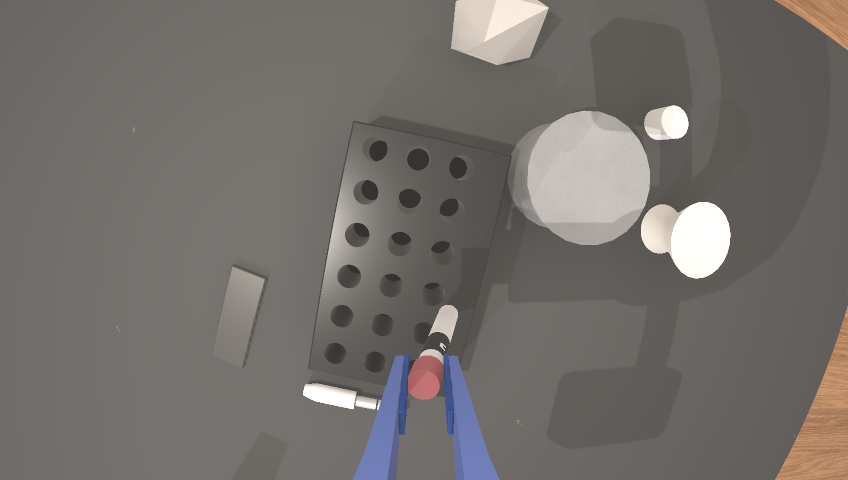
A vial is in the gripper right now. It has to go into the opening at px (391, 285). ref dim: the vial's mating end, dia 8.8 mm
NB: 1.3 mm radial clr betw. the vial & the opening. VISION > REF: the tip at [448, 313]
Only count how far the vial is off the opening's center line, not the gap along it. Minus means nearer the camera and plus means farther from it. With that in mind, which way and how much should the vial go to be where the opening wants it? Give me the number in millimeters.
-10 mm

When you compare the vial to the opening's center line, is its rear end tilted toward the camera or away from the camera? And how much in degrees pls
away, 1°

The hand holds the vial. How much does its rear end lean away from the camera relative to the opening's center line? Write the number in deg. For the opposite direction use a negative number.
1

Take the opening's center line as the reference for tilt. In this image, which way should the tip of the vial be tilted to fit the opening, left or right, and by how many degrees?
Left, 10 degrees

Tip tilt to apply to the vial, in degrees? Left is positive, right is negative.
+10°
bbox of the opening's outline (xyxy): [378, 273, 403, 297]
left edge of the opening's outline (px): [378, 285]
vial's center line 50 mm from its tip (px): [432, 359]
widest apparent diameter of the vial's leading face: 18 px
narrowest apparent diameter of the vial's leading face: 16 px
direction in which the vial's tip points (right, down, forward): [0.17, -0.17, 0.97]
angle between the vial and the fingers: 9°
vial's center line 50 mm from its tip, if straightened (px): [458, 358]
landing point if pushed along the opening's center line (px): [446, 305]
